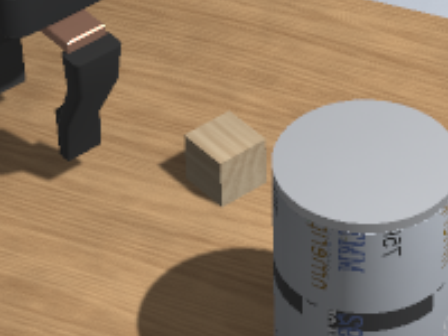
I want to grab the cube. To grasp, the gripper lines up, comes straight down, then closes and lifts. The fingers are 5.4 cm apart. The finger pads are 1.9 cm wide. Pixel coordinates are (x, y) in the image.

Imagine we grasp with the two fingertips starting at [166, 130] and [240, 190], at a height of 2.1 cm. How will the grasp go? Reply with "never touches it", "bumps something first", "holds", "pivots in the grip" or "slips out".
holds
